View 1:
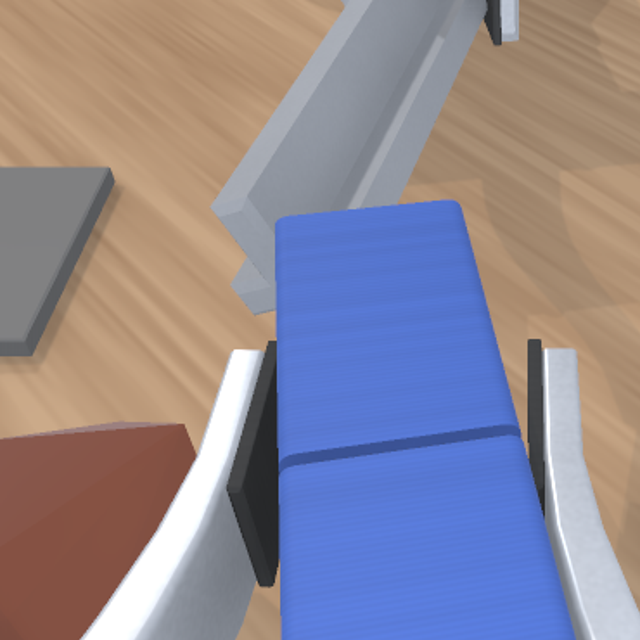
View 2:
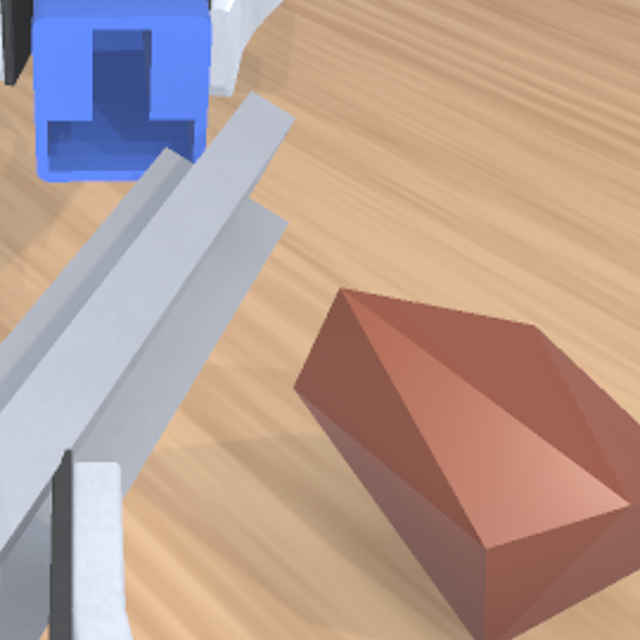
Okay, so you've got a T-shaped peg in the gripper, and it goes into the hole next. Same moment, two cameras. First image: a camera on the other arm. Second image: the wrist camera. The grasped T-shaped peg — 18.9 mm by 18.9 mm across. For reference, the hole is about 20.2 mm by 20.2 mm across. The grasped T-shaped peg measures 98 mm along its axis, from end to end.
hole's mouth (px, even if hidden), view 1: (378, 283)
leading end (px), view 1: (264, 260)
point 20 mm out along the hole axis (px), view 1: (367, 203)
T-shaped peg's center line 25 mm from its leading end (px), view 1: (322, 161)
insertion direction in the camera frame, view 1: [0.21, 0.69, -0.70]
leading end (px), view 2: (241, 161)
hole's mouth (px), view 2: (121, 102)
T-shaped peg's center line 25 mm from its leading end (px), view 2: (181, 245)
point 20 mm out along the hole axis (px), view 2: (124, 175)
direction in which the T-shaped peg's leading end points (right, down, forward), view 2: [0.37, -0.58, 0.73]
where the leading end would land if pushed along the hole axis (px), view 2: (233, 118)
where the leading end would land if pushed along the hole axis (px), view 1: (264, 312)
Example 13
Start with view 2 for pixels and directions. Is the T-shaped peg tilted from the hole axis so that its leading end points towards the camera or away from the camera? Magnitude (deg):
7 degrees away
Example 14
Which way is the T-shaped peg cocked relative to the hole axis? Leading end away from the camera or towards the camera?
away
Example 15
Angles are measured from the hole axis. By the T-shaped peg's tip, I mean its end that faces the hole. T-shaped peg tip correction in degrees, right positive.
-21
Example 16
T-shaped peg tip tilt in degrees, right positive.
21
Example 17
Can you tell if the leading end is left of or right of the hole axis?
right
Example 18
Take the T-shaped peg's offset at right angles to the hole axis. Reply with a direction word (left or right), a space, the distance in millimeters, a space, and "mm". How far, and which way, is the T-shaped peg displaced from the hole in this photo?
right 14.8 mm
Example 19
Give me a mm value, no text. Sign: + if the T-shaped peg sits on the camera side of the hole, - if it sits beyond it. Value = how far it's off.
-4.8
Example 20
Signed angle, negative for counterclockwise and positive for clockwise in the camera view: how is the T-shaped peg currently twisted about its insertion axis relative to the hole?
24°
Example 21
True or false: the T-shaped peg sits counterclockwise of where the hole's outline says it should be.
False.
